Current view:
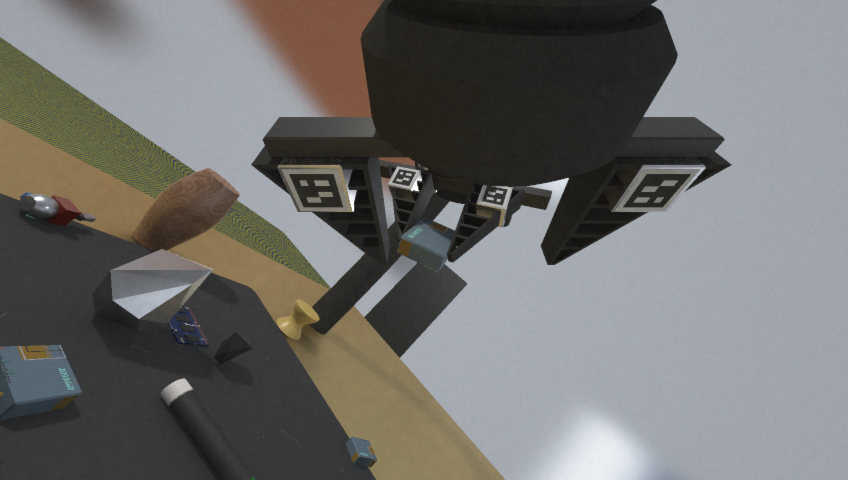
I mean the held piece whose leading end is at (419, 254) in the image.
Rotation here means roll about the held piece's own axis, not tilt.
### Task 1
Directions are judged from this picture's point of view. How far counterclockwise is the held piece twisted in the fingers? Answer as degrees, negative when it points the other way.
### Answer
-11
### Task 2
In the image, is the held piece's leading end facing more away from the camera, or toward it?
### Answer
Toward
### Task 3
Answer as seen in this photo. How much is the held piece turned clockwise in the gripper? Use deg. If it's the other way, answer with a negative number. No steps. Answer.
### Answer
11
